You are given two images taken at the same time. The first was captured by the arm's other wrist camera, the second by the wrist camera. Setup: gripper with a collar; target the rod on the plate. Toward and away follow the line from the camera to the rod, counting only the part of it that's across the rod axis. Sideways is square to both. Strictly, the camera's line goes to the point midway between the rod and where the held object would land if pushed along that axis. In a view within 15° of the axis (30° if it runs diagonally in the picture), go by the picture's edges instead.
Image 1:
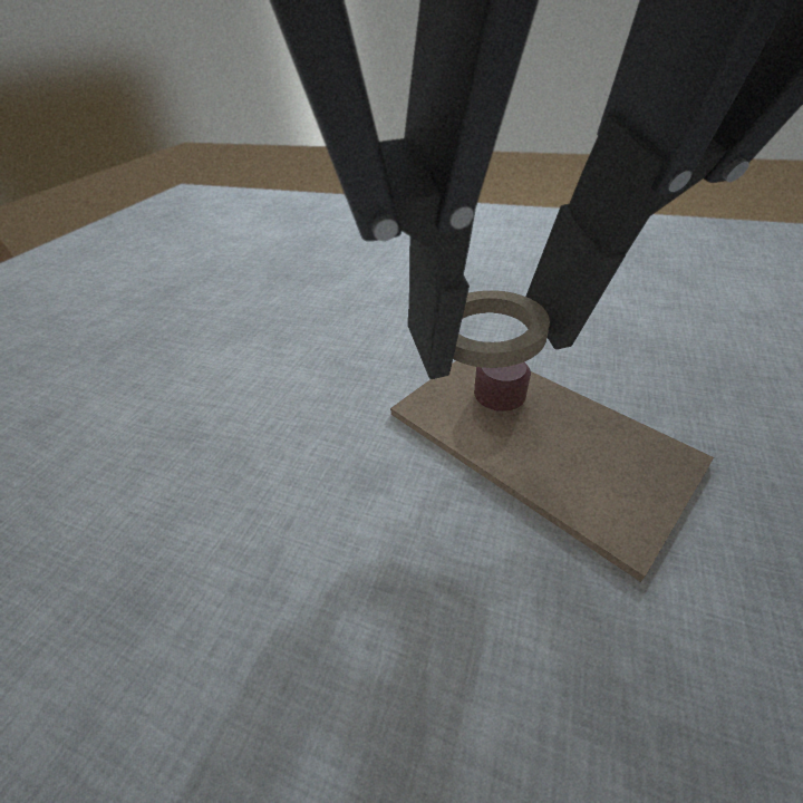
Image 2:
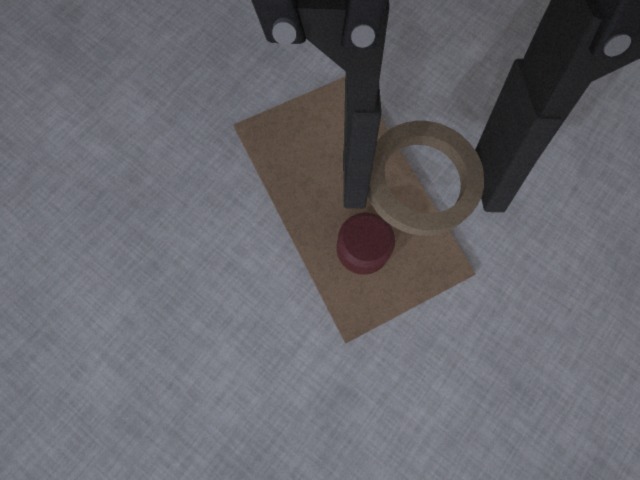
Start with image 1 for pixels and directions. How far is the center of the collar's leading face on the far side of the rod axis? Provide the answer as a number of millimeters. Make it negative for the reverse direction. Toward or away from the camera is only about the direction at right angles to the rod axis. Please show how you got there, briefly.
Image 1: leading end at [489, 333], rod at [503, 366]
Image 2: leading end at [421, 181], rod at [367, 238]
Let g be the gap along the axis, d the offset away from image 1's camera, and s the offset to the right in image 1
s ≈ -6.6 mm
In image 1 it looks 10.2 mm out along the axis: 0.79 g + 0.61 d + 0.01 s = 10.2
In image 2 it looks 23.1 mm out along the axis: 0.31 g - 0.94 d + 0.17 s = 23.1
Solving: g = 26.2 mm, d = -17.1 mm
=> -17.1
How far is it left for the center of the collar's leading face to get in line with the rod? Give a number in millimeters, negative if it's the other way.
-6.6
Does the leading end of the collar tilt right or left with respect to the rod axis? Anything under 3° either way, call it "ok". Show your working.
Leading end at [489, 333]
10 mm back along its center line: [490, 307]
If it were straight, that would be at [492, 307]
The difference has a component of 1.1 px left
At about 3.22 px/mm, that's 1.1 / 3.22 = 0.3 mm
Its rear end leans asin(0.3 / 10) = 2° that way, so its leading end points right
=> ok
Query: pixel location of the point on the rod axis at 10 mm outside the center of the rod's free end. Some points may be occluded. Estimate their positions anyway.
[506, 346]
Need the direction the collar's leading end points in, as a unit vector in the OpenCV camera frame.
[0.09, 0.73, 0.68]
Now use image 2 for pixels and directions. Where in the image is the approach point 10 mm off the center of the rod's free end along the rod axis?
[370, 229]
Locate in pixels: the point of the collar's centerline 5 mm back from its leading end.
[425, 174]
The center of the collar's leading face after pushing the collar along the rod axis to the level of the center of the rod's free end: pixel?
[405, 210]
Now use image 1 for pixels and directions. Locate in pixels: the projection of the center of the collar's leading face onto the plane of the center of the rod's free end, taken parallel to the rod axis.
[482, 393]
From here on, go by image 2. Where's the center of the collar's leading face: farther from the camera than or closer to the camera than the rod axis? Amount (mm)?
16.5 mm farther
